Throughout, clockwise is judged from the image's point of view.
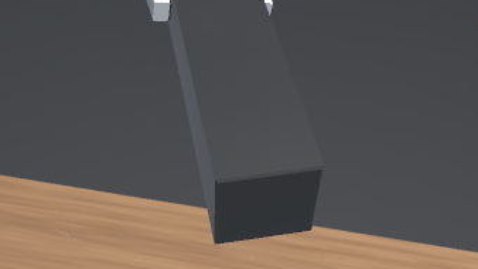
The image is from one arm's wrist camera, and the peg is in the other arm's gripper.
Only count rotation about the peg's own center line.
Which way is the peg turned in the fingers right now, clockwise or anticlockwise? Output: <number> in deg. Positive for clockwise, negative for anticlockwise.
-8
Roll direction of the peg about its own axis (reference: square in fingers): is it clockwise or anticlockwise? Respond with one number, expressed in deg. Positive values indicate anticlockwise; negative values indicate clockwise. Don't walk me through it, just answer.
+8
